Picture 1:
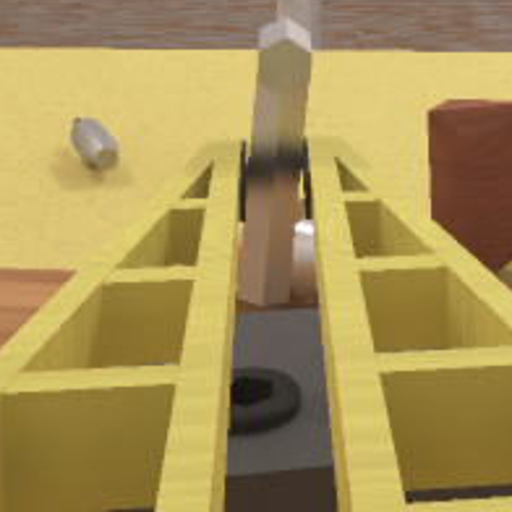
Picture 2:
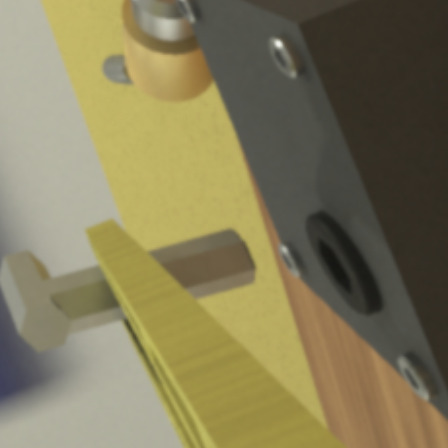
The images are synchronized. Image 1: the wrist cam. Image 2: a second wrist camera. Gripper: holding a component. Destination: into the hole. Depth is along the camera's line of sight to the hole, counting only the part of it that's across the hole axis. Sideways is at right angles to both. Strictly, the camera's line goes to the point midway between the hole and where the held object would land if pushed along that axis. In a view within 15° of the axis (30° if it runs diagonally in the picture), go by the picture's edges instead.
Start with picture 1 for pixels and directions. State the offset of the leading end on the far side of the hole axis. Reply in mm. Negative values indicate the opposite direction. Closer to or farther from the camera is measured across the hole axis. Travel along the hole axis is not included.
6

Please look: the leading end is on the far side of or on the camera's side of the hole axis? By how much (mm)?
Far side, 6 mm

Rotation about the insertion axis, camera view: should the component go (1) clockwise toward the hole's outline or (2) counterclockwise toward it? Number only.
2

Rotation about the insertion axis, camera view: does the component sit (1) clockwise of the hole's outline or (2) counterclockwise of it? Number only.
1

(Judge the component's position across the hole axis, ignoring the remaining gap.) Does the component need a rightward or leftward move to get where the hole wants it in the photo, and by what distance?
Leftward, 2 mm

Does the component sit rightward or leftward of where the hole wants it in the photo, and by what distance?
Rightward, 2 mm

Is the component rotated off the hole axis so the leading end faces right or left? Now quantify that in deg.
Left, 6 deg

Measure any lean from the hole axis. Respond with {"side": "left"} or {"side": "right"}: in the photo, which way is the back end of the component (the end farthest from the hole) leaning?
{"side": "right"}
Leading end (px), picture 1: (262, 297)
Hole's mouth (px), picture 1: (246, 391)
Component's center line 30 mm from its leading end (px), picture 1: (283, 71)
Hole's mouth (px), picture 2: (334, 265)
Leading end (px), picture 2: (245, 254)
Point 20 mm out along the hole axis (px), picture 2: (201, 318)
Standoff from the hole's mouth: 9 mm
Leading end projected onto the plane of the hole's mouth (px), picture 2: (305, 230)
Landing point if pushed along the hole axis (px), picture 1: (263, 367)
